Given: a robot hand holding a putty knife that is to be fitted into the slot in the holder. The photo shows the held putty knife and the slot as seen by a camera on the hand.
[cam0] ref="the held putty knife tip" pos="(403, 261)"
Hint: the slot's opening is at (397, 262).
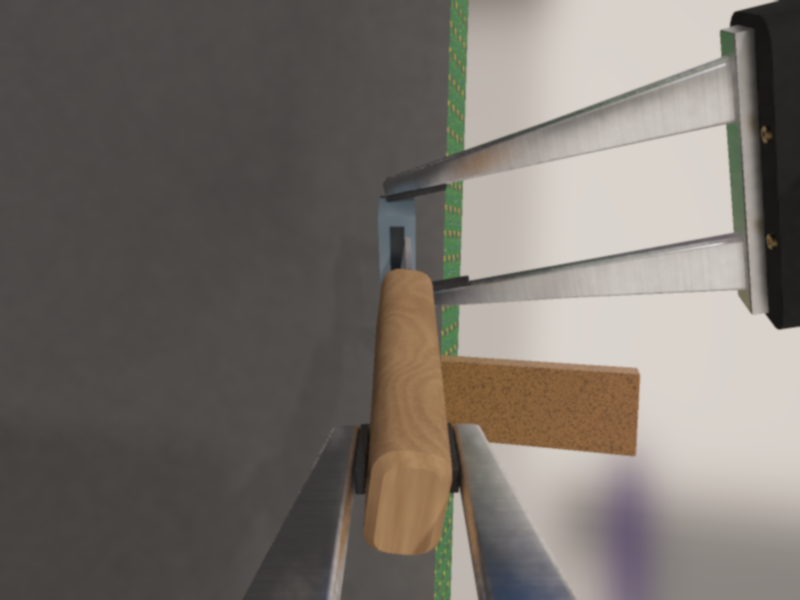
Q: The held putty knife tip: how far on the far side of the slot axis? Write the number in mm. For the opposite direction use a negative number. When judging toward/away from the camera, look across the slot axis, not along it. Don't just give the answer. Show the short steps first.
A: Tip at (403, 261), slot at (397, 262)
Gap along the axis ≈ 4.5 mm
Pushed straight in, it lands at (403, 256)
Its miss has a component of 6.6 px nearer to the camera
Scale that way ≈ 2.73 px/mm
Offset = 6.6 / 2.73 = 2.4 mm
So: -2.4
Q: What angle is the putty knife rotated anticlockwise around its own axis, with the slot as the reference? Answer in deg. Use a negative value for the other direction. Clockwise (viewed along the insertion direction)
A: -8
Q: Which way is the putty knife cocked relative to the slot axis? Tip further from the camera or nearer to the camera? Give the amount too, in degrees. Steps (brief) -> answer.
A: If it were straight, the putty knife would be seen about 22° from end-on
It's seen about 22° from end-on
Its tail end leans 22 - 22 = 0°
So: 0°
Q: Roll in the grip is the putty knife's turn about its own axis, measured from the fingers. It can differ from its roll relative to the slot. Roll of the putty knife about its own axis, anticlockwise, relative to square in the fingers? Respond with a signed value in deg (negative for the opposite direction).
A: -8
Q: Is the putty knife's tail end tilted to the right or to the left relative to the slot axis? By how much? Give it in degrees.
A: 0°
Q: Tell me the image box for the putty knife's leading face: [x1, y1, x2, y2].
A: [399, 245, 406, 276]
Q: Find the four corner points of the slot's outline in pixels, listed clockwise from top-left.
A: (389, 226), (404, 226), (405, 297), (391, 297)
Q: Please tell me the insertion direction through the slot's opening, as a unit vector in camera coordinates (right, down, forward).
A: [0.00, -0.43, 0.90]
